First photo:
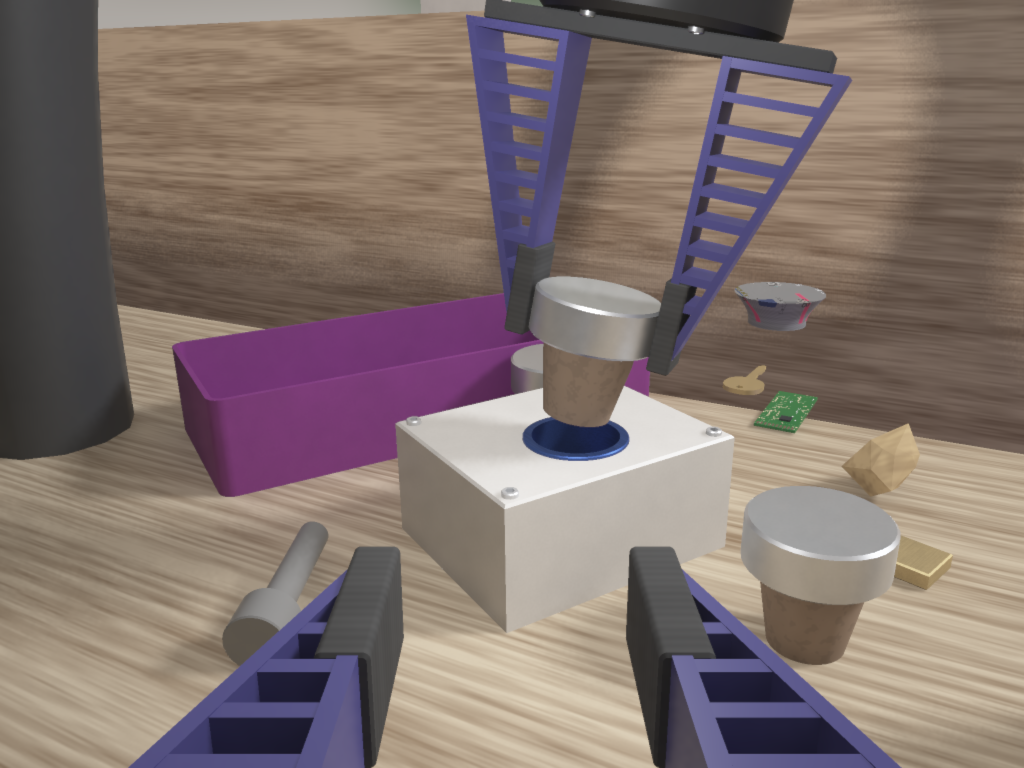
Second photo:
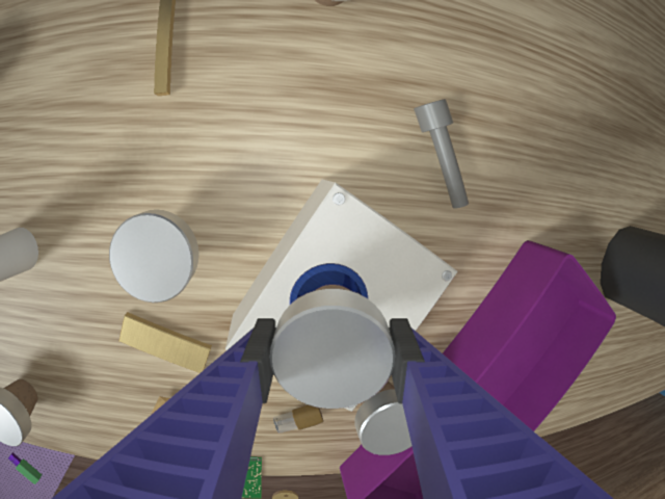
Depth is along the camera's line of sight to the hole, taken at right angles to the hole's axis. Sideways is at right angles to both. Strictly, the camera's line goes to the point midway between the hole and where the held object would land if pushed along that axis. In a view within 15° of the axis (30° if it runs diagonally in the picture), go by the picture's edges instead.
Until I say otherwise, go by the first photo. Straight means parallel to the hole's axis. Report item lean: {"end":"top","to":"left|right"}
{"end":"top","to":"right"}
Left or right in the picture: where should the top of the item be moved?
Left
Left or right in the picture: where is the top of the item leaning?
Right
